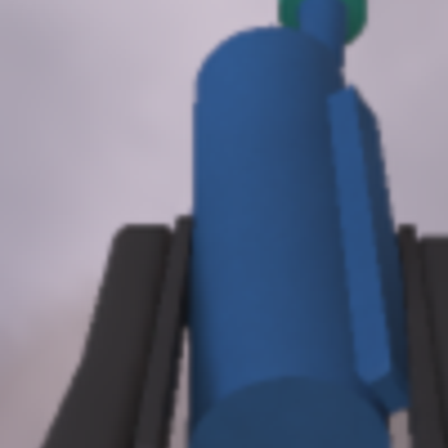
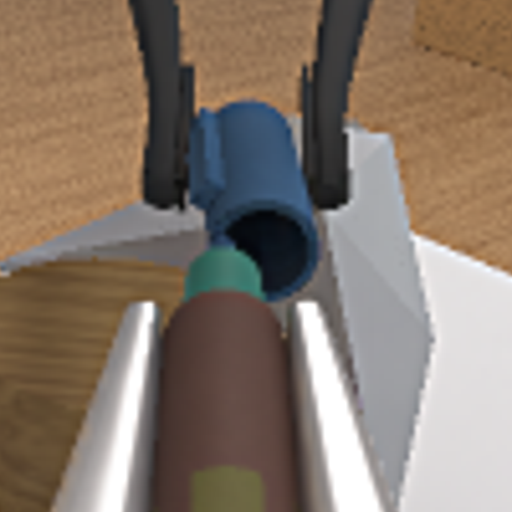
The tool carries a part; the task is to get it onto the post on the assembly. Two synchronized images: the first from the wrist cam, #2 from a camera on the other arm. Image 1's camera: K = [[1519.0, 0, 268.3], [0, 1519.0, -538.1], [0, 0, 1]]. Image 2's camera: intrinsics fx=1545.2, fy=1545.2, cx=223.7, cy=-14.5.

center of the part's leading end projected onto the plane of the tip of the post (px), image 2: (264, 253)
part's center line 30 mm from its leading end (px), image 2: (249, 163)
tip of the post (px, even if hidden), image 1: (326, 79)
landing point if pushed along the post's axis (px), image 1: (270, 87)
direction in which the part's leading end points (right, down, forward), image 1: [-0.03, -0.25, 0.97]
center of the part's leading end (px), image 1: (270, 89)
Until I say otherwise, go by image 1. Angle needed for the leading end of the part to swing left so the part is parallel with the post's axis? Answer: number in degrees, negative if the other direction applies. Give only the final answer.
-2
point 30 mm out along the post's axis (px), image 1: (341, 355)
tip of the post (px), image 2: (222, 247)
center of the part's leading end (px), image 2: (264, 252)
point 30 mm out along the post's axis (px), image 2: (221, 158)
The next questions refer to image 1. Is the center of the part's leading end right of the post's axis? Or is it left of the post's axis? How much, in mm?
left, 5.1 mm
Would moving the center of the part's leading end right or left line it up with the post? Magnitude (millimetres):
right, 5.1 mm
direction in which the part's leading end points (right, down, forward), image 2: [0.04, 0.25, -0.97]
